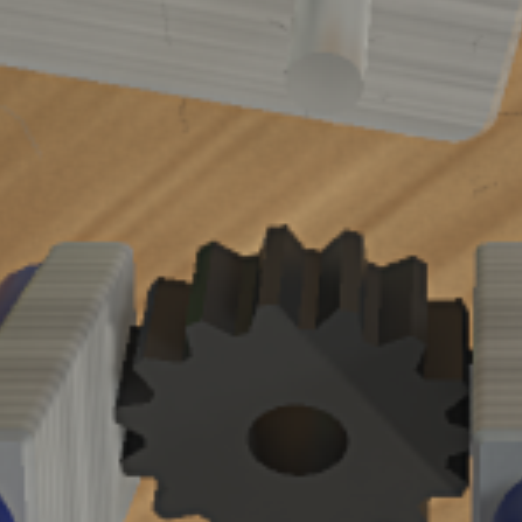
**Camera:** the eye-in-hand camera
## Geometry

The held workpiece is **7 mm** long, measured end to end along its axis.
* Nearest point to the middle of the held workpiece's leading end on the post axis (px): [301, 292]
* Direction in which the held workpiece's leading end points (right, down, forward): [-0.01, -0.56, 0.83]
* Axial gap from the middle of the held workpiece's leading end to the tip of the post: 22.7 mm
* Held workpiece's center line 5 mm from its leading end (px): [300, 413]
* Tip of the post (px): [324, 84]
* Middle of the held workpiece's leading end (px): [305, 358]
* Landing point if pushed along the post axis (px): [326, 146]
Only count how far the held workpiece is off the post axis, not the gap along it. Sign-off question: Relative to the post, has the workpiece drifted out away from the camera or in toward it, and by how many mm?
Out away from the camera, 5.9 mm
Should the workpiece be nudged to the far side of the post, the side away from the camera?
No
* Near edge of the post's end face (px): [327, 52]
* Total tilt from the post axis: 1 degree
